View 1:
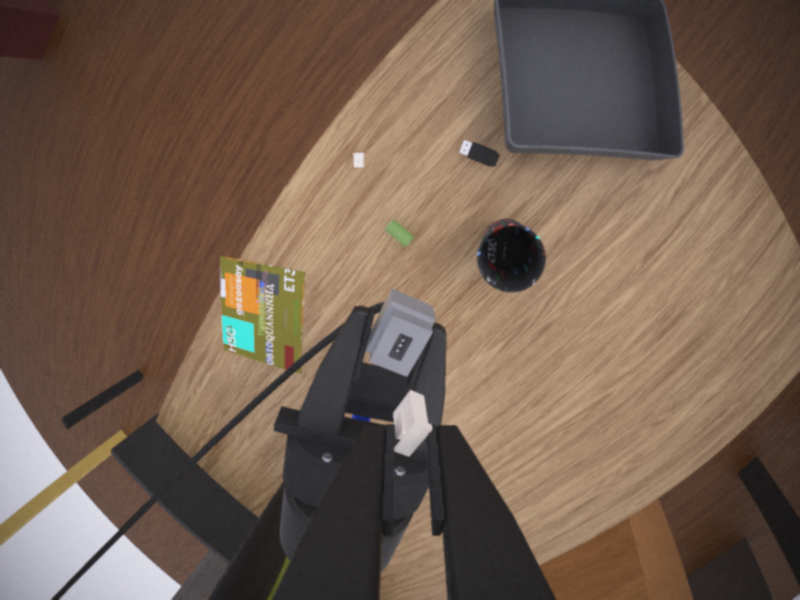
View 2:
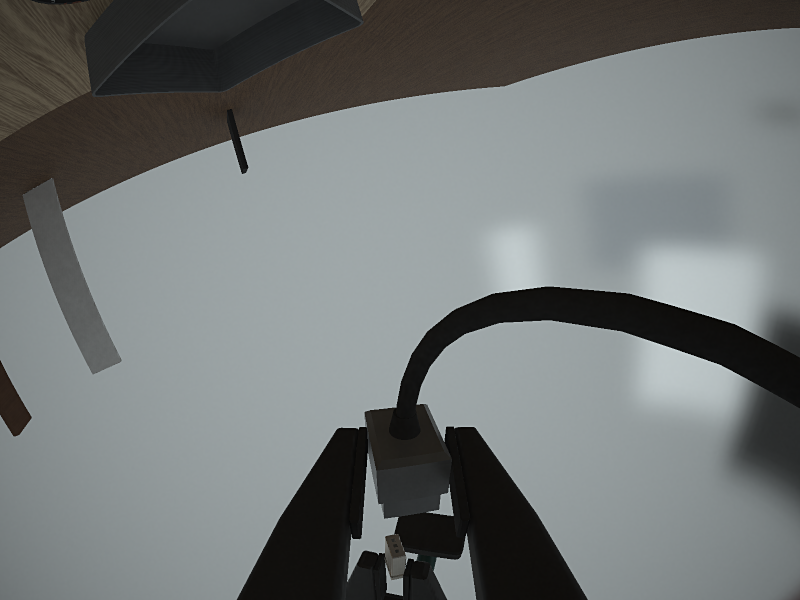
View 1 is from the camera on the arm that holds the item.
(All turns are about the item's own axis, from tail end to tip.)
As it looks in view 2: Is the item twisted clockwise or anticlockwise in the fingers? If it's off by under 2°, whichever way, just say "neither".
anticlockwise

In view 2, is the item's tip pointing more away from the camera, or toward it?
toward

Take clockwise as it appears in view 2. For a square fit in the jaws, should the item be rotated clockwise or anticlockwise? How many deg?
clockwise, 30°

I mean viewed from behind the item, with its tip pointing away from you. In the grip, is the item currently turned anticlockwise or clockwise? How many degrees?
clockwise, 30°

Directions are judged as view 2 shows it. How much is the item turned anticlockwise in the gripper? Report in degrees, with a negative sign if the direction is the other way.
30
